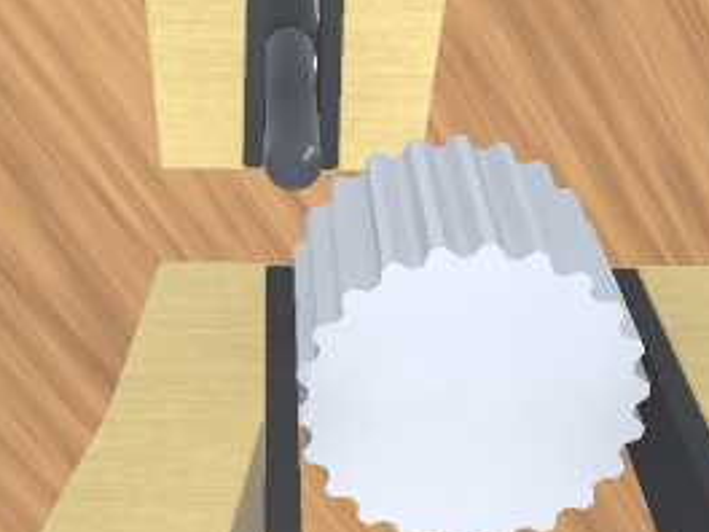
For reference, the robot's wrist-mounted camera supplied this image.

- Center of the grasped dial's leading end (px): [444, 276]
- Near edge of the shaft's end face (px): [291, 156]
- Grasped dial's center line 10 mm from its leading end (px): [459, 345]
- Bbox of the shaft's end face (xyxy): [277, 155, 309, 184]
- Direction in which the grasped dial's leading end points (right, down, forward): [0.00, -0.38, 0.93]
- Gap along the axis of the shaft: 22.0 mm
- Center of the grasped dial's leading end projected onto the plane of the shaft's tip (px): [418, 157]
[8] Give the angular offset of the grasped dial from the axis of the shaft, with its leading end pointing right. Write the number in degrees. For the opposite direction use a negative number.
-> 0
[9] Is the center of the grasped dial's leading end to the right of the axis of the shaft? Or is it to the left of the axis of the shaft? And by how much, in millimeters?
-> 11.1 mm right
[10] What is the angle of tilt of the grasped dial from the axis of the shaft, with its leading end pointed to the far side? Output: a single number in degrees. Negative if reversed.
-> 0
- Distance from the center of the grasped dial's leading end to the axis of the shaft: 11.1 mm
